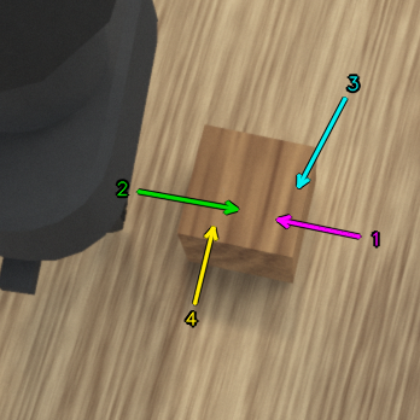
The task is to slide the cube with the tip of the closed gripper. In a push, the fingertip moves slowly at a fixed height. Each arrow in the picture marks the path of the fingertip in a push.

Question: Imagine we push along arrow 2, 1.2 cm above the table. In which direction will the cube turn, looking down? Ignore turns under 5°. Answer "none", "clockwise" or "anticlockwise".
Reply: none
